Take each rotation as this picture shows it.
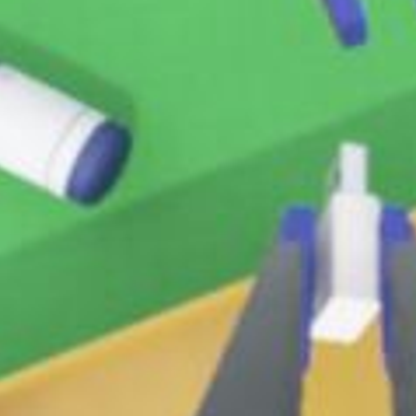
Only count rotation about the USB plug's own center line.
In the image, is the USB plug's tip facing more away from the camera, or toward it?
away
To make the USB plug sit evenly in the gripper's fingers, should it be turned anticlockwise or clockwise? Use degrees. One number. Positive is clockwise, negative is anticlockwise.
-16
